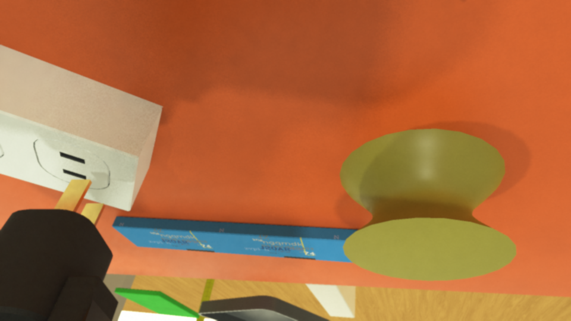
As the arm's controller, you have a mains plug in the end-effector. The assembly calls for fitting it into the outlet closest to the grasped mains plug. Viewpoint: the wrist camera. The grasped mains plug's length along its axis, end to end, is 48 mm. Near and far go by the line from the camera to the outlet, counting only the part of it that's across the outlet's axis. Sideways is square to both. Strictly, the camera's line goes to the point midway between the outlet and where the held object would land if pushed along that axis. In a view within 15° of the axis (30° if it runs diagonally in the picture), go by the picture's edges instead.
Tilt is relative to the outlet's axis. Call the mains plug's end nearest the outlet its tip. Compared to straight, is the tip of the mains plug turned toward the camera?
No
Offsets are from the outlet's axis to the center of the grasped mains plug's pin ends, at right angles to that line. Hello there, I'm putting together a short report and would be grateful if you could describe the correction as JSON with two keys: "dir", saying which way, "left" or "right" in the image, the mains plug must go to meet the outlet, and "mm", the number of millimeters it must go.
{"dir": "left", "mm": 8.5}
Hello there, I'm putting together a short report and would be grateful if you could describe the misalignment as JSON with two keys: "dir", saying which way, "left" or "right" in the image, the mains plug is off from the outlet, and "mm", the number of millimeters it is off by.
{"dir": "right", "mm": 8.5}
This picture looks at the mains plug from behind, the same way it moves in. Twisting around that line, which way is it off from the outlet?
Counterclockwise.
